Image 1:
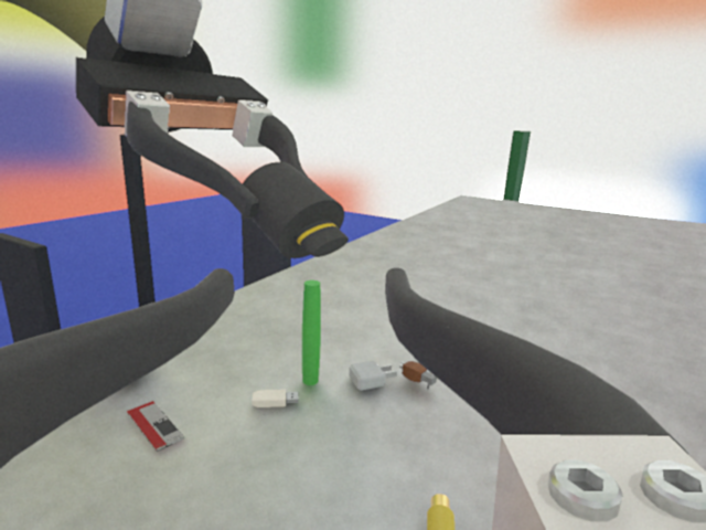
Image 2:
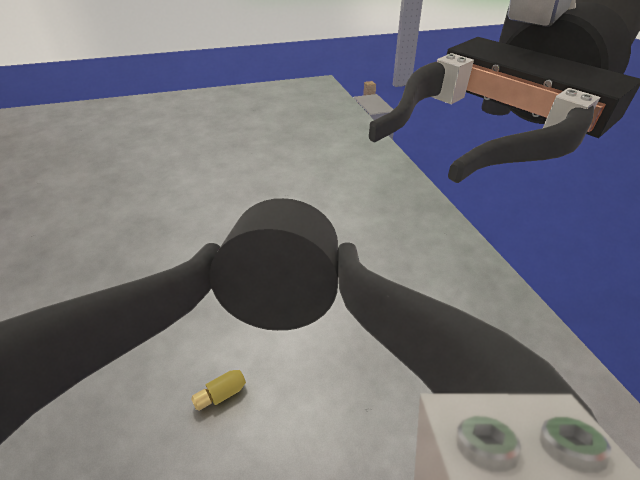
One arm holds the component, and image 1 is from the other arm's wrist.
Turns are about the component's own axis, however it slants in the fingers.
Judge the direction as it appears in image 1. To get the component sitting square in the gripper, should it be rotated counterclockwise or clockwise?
clockwise
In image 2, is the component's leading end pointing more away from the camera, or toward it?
away
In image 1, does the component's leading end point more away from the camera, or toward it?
toward
